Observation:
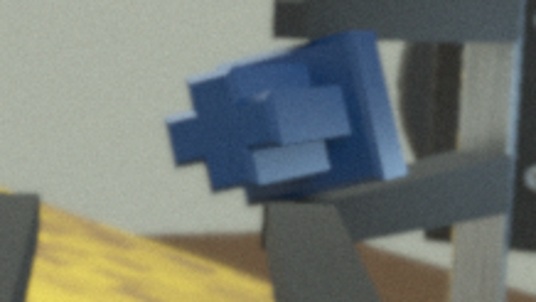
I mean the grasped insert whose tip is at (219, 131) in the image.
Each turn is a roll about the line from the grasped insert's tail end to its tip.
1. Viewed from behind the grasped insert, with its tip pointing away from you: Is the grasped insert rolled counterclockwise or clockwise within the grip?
Clockwise
